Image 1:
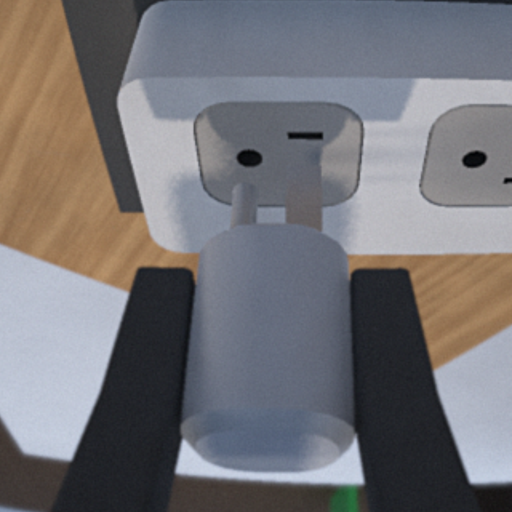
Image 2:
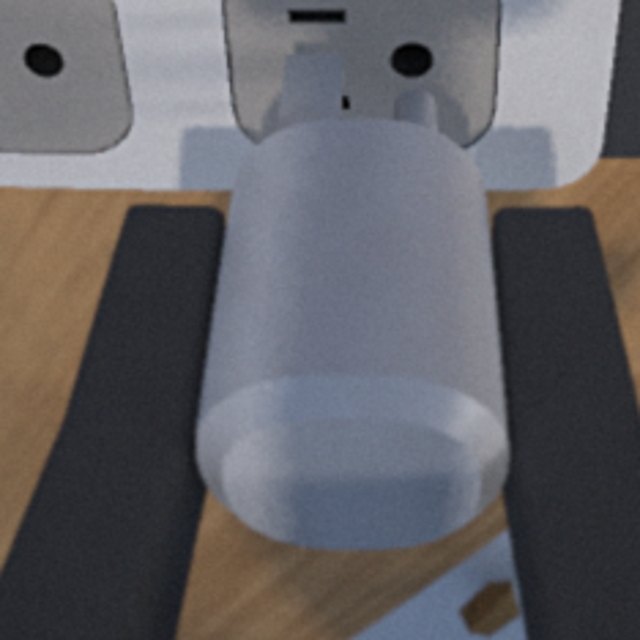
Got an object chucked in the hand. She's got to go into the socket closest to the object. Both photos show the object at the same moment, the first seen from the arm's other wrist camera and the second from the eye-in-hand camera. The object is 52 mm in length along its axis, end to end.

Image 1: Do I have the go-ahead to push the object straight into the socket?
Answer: Yes. It's lined up and straight, so push it straight in.
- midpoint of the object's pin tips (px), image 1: [276, 189]
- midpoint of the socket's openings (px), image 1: [279, 158]
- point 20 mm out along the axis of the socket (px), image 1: [276, 240]
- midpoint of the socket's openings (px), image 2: [362, 60]
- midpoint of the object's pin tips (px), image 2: [362, 103]
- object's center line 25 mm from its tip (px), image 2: [358, 261]
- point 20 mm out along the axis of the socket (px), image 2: [358, 171]
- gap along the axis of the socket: 8 mm
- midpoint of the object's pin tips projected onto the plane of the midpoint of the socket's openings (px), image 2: [364, 61]
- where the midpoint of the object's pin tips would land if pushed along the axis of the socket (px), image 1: [278, 158]

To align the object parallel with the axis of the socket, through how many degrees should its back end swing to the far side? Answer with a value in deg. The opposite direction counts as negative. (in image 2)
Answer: 0

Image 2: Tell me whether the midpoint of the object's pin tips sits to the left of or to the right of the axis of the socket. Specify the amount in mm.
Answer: 0 mm

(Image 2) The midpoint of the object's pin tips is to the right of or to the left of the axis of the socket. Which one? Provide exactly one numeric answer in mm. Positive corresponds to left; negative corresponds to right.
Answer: 0

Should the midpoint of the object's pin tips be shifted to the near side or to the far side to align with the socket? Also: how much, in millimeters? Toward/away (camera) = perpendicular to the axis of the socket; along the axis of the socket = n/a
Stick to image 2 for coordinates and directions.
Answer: 0 mm
